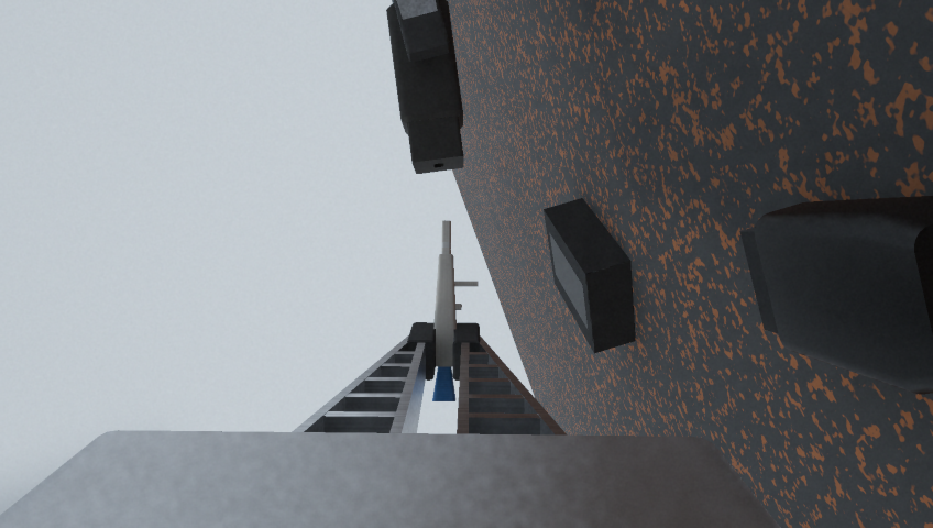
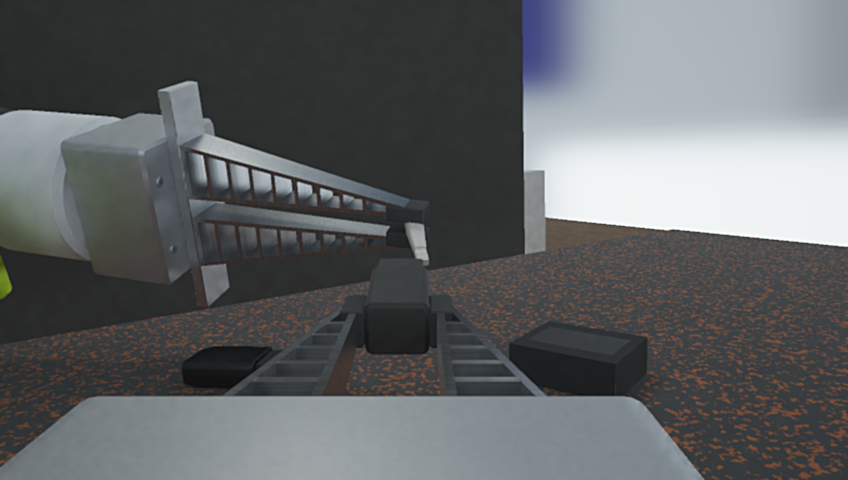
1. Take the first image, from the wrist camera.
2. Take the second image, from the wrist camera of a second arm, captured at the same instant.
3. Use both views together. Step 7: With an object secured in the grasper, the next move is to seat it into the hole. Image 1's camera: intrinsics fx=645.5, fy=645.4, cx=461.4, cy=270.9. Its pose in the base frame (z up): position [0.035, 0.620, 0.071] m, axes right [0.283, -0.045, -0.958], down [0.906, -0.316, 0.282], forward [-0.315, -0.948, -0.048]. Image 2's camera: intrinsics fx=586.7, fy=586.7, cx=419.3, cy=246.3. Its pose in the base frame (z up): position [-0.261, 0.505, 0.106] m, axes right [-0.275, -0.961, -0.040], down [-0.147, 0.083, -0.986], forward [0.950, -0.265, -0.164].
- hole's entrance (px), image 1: [438, 165]
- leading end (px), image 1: [446, 222]
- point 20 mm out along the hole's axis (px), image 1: [448, 234]
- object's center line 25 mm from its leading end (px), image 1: [445, 305]
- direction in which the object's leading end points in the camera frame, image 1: [0.01, -0.99, 0.15]
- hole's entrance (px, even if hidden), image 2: [401, 276]
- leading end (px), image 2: [423, 262]
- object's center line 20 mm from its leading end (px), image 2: [417, 240]
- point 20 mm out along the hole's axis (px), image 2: [402, 259]
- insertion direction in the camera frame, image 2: [0.00, 0.31, -0.95]
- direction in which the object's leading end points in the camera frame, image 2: [0.11, 0.44, -0.89]
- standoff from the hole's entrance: 15.5 mm
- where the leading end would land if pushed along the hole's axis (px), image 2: [423, 276]
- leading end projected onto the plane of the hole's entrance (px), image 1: [439, 171]
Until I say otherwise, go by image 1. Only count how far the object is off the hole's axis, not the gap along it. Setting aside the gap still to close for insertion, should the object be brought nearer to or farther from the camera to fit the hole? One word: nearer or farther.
nearer
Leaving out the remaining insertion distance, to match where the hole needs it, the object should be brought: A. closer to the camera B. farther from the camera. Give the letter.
A
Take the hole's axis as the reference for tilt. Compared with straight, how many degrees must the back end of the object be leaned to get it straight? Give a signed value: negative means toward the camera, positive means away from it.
+6°
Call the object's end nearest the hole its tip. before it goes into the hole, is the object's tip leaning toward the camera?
no
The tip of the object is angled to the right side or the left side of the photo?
It is angled to the right side.
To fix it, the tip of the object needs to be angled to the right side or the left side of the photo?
It needs to be angled to the left side.
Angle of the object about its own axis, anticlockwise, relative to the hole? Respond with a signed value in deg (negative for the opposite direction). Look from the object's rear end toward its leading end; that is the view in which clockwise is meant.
0
